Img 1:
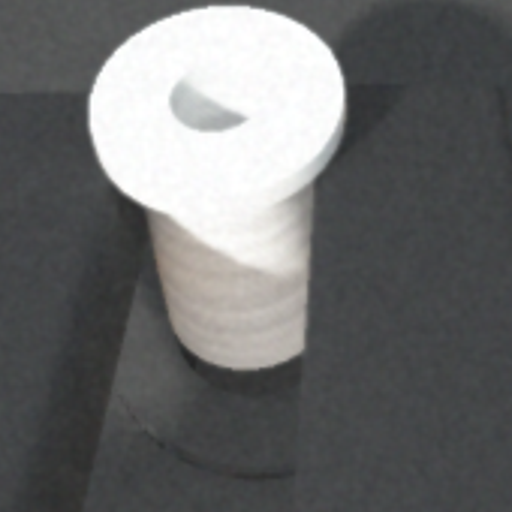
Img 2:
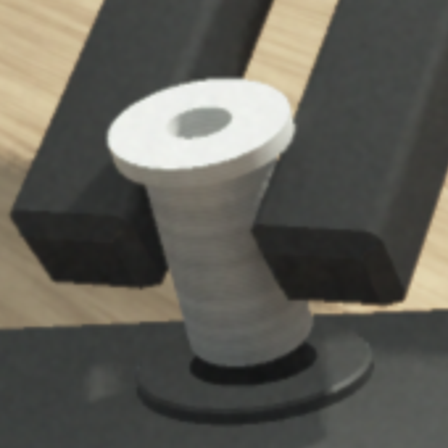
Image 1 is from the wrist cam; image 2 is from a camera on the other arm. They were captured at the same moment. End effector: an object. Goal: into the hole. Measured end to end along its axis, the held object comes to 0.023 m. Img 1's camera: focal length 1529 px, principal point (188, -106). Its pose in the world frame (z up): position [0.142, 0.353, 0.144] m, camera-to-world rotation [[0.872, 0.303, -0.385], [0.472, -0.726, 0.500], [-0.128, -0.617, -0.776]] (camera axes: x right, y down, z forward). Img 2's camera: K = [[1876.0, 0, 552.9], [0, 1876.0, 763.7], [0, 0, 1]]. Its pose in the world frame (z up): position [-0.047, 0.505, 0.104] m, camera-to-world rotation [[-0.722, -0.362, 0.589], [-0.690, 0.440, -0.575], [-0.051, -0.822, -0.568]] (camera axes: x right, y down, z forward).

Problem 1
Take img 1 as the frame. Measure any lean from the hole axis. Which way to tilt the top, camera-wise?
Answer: Toward the camera.
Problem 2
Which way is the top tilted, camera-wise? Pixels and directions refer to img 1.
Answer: Away from the camera.
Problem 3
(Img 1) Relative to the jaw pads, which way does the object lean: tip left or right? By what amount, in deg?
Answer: Right, 1°
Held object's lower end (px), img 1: (249, 296)
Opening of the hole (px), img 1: (256, 313)
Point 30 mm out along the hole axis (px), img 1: (214, 127)
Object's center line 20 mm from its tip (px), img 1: (220, 129)
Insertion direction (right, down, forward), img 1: [0.13, 0.62, 0.78]
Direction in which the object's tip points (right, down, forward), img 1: [0.13, 0.76, 0.64]
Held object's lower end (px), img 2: (251, 330)
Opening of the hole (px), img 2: (253, 360)
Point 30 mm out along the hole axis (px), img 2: (209, 70)
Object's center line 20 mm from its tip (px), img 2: (207, 154)
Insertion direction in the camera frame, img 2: [0.05, 0.82, 0.57]
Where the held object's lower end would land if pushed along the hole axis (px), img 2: (255, 360)
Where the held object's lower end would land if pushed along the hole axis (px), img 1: (253, 313)
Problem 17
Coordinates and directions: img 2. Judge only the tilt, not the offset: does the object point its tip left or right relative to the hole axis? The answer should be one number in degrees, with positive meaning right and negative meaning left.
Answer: 5
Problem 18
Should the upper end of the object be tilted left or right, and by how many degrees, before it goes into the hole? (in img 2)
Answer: Right, 5 degrees
